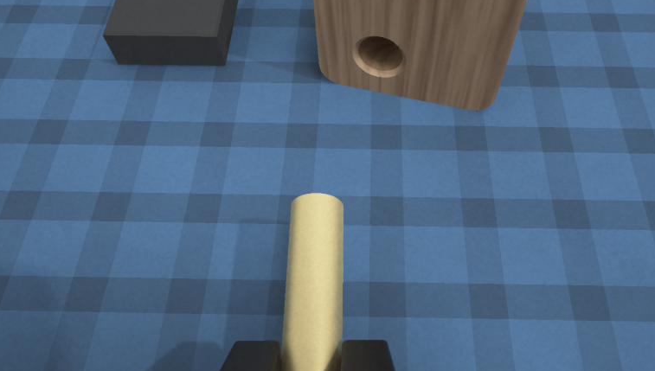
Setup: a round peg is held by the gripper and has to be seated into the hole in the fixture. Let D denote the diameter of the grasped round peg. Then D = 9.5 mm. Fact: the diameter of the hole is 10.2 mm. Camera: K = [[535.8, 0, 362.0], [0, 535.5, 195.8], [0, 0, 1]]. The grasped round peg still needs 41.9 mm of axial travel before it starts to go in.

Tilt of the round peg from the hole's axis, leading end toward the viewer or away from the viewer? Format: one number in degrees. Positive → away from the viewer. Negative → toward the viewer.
4
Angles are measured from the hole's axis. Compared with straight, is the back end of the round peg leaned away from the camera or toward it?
Toward the camera
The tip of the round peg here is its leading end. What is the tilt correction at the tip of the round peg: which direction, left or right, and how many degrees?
Right, 15°
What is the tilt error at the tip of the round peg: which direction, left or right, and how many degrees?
Left, 15°
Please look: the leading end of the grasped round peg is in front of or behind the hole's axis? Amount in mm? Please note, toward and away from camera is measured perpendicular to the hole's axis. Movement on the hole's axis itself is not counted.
in front, 2.7 mm
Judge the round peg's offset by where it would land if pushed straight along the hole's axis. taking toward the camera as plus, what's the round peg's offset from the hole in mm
+2.7 mm
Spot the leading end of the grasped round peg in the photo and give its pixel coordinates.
(317,206)
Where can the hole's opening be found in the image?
(379,57)
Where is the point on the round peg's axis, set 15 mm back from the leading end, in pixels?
(314,284)
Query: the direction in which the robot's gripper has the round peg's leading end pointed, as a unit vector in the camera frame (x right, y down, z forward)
[-0.01, -0.86, 0.51]
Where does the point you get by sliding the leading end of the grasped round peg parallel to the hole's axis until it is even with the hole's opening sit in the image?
(372,46)
